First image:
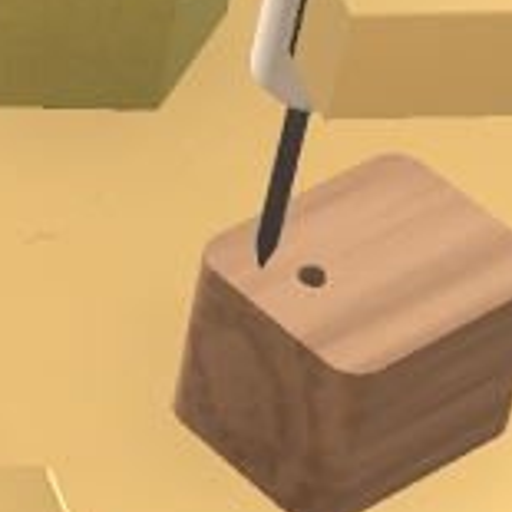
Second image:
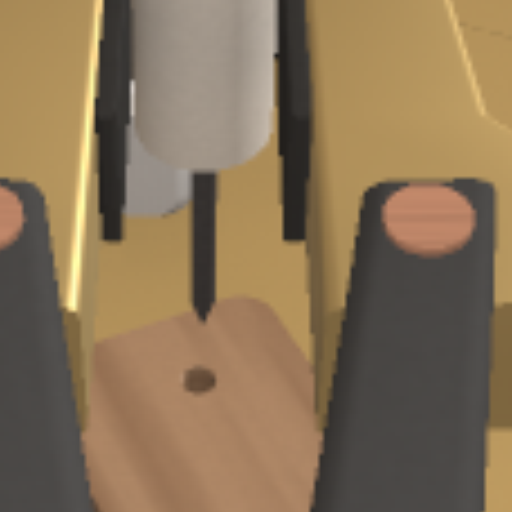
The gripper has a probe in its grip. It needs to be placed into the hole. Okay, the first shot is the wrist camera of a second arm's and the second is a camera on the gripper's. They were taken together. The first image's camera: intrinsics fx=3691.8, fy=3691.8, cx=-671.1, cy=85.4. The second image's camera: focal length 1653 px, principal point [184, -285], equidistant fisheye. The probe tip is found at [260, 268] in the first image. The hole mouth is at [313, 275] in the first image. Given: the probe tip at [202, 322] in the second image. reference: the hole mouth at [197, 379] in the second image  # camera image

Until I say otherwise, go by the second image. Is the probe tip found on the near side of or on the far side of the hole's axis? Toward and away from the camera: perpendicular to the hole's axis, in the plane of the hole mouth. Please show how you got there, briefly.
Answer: The second image: bottom at [202, 322], hole at [197, 379]
The first image: bottom at [260, 268], hole at [313, 275]
Let g be the gap along the axis, d the offset away from the second image's camera, and s the offset to the right in the second image
s ≈ 0.4 mm
In the second image it looks 4.6 mm out along the axis: 0.62 g + 0.79 d = 4.6
In the first image it looks -0.4 mm out along the axis: 0.75 g - 0.31 d + 0.59 s = -0.4
Solving: g = 1.2 mm, d = 4.9 mm
So: far side
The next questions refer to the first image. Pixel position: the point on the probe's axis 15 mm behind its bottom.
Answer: [291, 139]
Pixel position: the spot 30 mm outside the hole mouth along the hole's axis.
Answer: [373, 13]
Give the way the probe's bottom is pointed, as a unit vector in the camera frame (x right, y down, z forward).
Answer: [-0.01, 0.77, 0.64]
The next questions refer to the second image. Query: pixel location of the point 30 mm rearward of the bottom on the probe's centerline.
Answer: [203, 45]
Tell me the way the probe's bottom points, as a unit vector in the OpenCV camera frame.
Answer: [0.00, 0.87, 0.50]
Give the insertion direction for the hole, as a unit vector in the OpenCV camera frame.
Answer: [0.01, 0.88, 0.48]
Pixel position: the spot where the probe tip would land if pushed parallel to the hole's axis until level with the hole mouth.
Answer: [202, 332]
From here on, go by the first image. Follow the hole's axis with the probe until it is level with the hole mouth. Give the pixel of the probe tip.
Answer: [258, 278]
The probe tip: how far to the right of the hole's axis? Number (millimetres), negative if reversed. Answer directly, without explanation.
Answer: -4.5
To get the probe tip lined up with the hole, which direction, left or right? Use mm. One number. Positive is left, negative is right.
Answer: -4.5
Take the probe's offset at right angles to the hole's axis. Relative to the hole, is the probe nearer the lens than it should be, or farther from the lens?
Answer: Nearer
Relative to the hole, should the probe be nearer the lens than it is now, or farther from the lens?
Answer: Farther
